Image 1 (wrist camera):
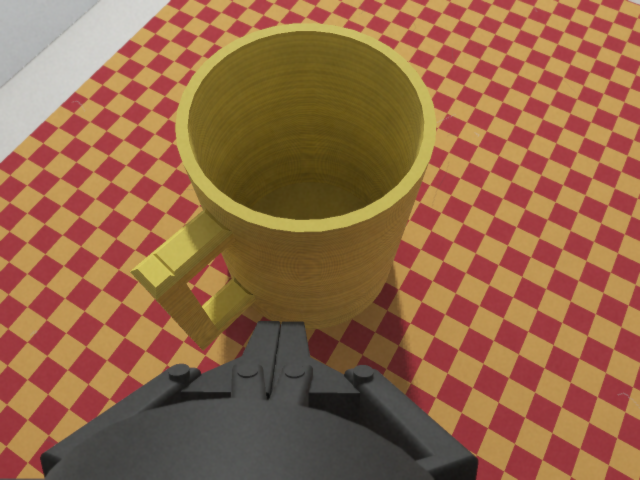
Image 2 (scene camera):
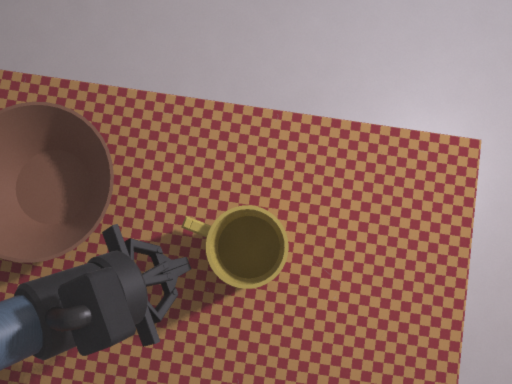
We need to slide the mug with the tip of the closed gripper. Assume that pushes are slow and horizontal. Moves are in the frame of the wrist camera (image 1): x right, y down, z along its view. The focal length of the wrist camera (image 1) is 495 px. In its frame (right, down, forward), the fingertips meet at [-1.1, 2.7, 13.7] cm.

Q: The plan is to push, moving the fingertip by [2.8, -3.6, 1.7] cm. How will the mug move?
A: It slides, and turns counterclockwise by about 25° (seen from above).
